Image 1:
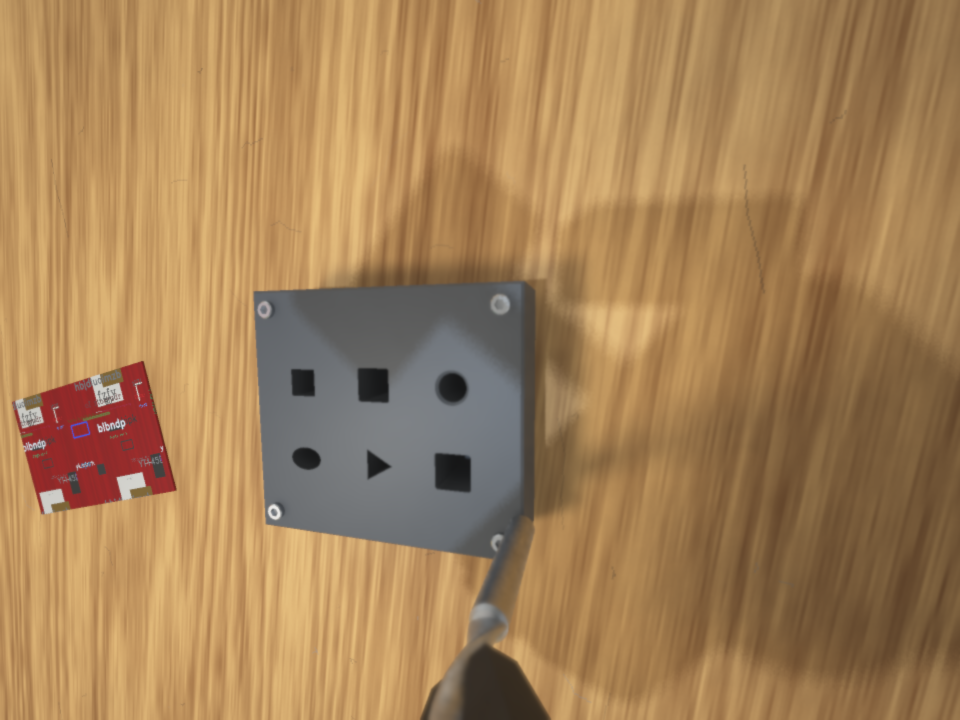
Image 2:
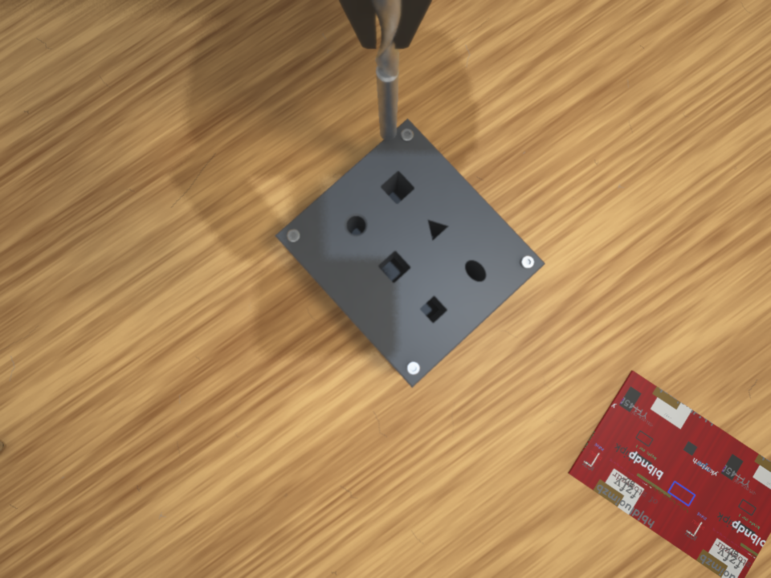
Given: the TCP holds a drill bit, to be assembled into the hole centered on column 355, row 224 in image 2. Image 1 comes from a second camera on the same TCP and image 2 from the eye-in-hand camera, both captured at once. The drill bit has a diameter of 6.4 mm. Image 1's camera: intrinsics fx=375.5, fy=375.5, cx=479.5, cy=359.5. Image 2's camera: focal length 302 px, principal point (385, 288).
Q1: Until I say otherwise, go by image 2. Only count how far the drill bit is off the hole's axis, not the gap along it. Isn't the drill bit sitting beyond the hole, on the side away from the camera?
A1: Yes

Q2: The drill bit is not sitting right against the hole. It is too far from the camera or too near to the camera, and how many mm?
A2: Too far from the camera, by 34.1 mm.

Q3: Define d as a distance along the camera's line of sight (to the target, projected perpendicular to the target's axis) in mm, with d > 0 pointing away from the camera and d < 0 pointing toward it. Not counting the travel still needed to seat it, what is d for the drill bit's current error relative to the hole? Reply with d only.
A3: 34.1

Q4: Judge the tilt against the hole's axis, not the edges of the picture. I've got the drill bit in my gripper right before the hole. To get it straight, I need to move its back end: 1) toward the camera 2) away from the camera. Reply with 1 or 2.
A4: 2

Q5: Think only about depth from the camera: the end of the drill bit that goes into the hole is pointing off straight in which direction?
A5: Away from the camera

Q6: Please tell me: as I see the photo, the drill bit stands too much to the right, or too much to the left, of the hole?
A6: Too much to the right

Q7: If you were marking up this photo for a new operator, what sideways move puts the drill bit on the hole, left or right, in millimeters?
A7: Left, 16.1 mm

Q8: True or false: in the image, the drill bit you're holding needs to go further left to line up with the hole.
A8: True
